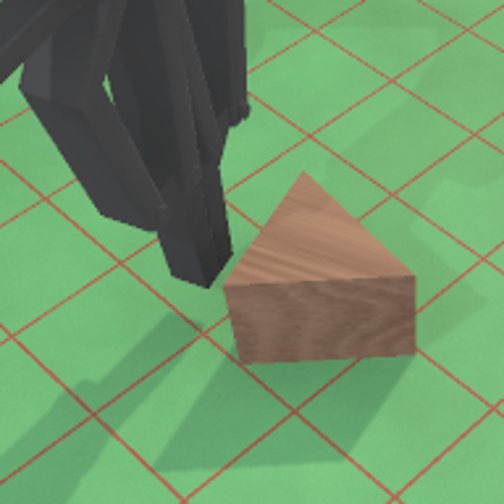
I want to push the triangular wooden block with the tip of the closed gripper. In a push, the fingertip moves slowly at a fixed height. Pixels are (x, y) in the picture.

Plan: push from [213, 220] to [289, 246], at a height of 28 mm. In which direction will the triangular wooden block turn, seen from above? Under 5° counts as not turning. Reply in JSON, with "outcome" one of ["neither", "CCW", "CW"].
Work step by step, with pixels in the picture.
In the picture, it goes mostly right.
The center of mass is at [318, 284]. Projected to the push's height, it's at [315, 257].
The push's line passes through the center of mass.
Pushing right, through the center of mass, slides it with almost no turn.
Answer: {"outcome": "neither"}
